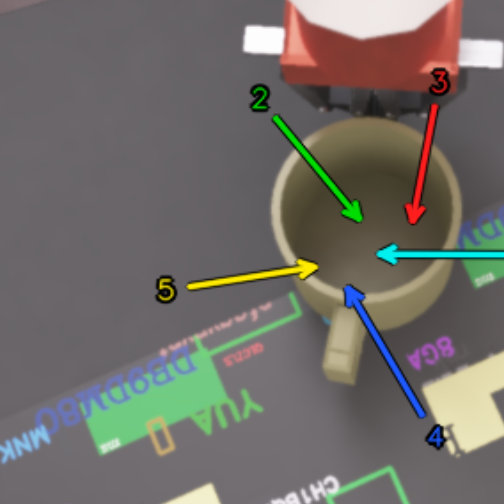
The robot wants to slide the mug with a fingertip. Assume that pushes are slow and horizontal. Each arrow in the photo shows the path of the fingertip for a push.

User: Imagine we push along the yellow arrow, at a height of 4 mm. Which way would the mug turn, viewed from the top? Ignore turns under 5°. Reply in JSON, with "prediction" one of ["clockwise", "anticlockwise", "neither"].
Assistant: {"prediction": "neither"}
